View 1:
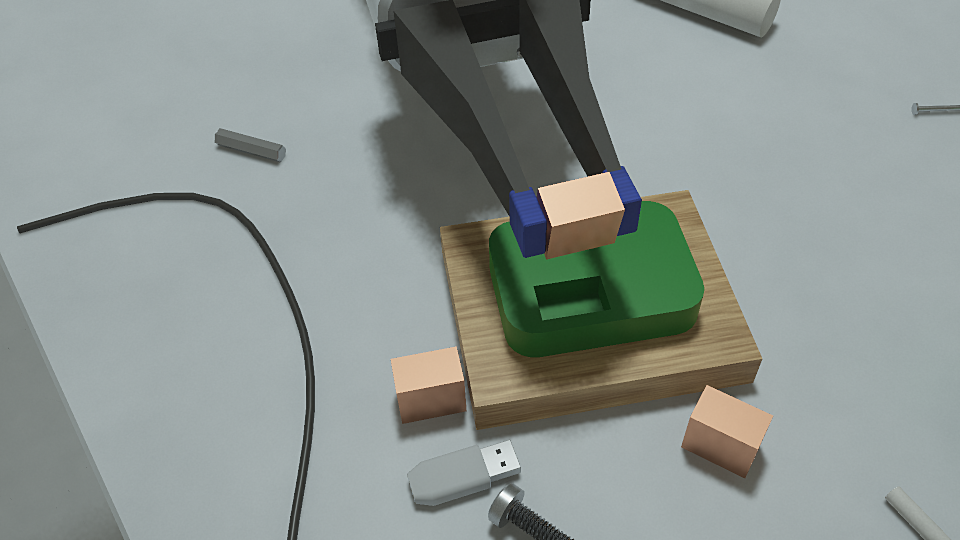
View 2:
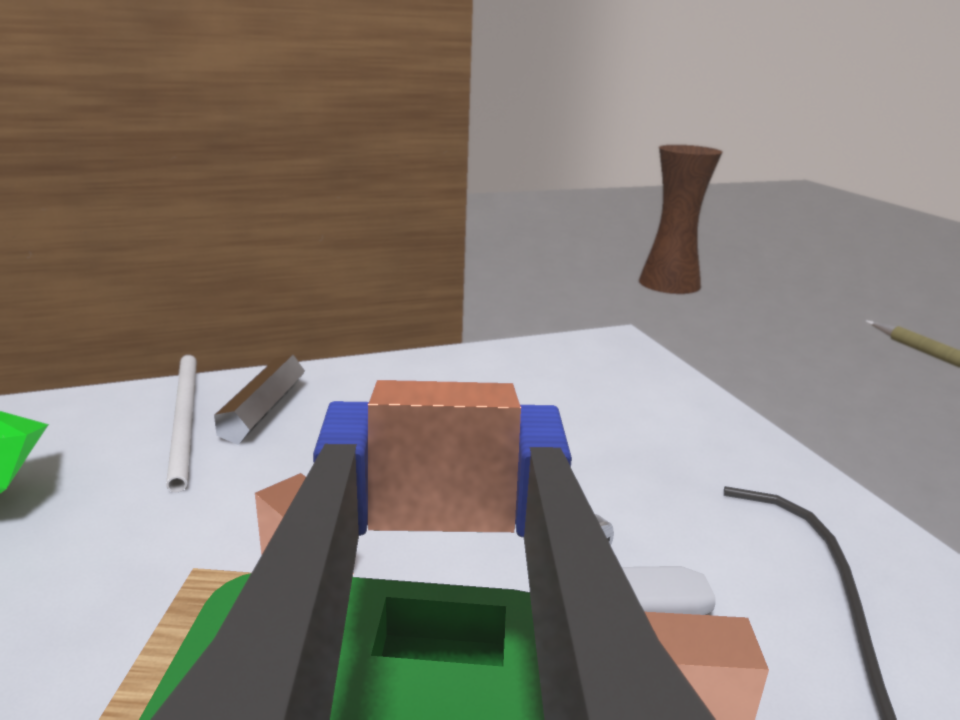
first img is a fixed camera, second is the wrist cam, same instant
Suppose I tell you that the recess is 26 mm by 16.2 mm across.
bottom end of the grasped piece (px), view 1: [573, 232]
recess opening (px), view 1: [571, 297]
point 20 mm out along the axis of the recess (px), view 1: [574, 264]
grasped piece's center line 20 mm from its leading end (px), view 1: [580, 202]
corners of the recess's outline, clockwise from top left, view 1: [533, 286], [600, 275], [611, 309], [542, 320]
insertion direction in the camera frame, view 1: [0.02, 0.63, 0.78]
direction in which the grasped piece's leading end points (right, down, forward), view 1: [-0.03, 0.46, 0.89]
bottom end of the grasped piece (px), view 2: [441, 512]
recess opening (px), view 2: [441, 629]
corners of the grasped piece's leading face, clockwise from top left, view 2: [376, 493], [507, 496], [514, 532], [367, 530]
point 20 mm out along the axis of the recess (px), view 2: [443, 552]
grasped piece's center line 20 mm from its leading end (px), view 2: [444, 406]
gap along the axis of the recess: 32.5 mm
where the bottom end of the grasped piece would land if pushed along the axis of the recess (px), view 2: [439, 645]
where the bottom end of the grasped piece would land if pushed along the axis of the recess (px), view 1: [569, 289]
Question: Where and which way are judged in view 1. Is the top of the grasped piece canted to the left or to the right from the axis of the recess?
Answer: right
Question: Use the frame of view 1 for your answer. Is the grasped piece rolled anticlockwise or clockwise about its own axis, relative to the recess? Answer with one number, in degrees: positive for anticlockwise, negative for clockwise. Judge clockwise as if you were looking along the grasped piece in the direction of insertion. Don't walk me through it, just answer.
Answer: 6
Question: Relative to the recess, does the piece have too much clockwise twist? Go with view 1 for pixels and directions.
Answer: No.
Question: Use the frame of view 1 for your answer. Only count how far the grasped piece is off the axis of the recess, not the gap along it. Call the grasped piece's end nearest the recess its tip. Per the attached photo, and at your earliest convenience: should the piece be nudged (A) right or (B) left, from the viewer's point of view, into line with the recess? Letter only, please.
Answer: A
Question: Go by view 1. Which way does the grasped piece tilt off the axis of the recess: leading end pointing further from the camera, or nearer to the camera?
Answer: further
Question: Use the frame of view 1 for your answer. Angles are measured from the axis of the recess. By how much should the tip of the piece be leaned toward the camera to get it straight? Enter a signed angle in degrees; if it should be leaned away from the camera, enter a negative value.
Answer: 11°
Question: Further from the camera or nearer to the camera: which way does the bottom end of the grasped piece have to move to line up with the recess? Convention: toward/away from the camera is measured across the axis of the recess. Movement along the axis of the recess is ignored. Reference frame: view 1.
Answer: nearer
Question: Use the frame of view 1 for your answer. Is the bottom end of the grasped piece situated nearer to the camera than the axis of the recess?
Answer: no
